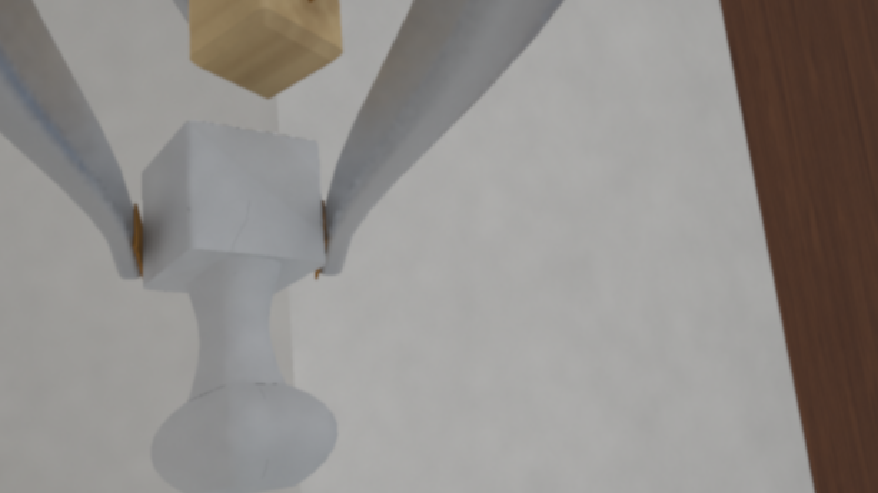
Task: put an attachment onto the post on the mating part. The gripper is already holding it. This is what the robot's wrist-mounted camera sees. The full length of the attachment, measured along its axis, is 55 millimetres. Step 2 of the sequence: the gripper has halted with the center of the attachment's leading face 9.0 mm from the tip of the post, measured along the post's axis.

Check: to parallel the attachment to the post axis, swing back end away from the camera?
No

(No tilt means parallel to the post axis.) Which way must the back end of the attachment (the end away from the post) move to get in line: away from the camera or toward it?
Toward it

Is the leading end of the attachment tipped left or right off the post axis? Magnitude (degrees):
1° left

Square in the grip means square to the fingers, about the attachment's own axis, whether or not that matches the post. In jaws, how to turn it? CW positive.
-24°

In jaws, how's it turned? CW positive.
+24°

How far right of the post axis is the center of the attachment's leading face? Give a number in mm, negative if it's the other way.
-7

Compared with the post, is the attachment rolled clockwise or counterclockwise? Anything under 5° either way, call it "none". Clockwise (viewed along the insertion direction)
Counterclockwise

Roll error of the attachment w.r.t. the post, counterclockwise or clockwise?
Counterclockwise

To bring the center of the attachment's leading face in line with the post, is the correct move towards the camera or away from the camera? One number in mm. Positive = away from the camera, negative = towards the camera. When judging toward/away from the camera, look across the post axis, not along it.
-14
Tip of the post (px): (266, 64)
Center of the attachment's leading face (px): (227, 157)
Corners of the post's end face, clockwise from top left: (199, 67), (264, 24), (333, 61), (268, 99)
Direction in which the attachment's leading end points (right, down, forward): [-0.04, -0.97, 0.24]
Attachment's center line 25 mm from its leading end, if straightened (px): (230, 298)
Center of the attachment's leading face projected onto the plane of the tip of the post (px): (226, 110)
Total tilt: 4°
